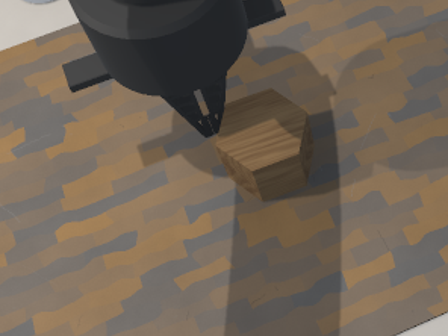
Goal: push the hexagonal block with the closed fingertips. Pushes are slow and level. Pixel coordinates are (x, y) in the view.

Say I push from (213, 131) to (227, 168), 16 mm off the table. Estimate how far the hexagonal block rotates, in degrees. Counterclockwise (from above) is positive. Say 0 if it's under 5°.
21
